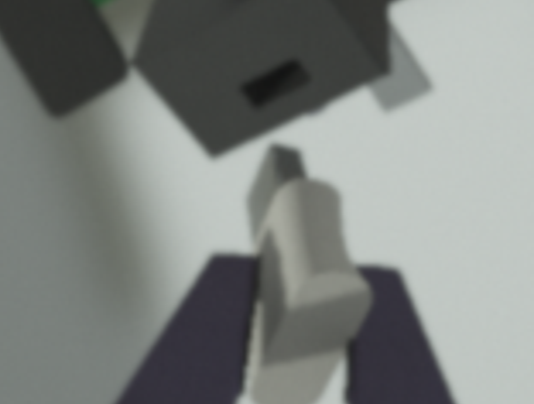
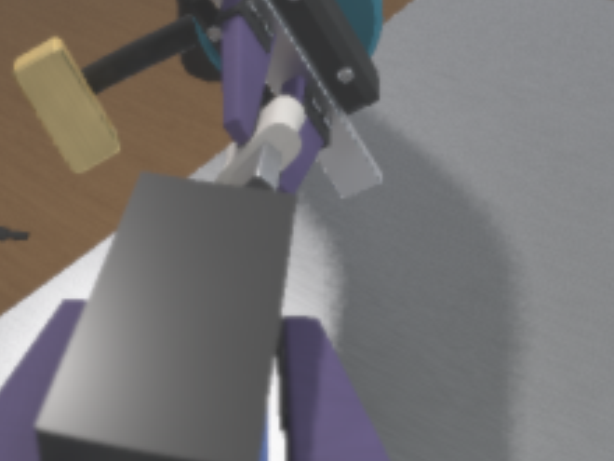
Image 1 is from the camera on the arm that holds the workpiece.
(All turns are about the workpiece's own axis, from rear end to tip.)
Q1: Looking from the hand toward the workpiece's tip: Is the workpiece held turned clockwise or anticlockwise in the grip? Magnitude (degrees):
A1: clockwise, 17.0°

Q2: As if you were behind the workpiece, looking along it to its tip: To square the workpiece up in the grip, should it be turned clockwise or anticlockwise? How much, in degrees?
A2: anticlockwise, 17.0°
